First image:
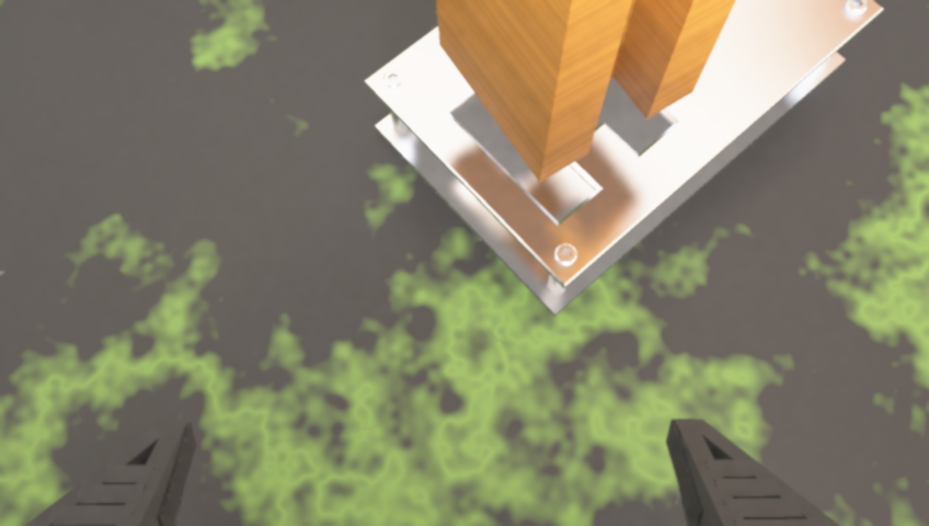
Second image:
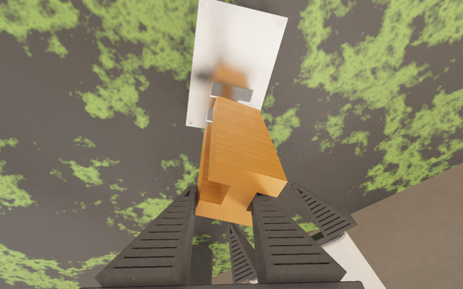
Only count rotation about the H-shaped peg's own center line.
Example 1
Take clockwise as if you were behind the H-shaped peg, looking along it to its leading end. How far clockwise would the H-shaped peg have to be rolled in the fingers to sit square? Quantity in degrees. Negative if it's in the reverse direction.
-19.6

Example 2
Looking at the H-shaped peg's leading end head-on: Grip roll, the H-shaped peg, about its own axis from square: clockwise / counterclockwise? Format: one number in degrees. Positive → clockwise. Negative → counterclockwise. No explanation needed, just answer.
-19.6

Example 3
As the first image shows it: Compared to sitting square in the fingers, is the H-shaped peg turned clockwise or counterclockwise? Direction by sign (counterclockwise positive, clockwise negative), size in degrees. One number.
-19.6

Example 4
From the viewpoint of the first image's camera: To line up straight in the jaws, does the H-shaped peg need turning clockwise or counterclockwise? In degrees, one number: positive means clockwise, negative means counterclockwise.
-19.6
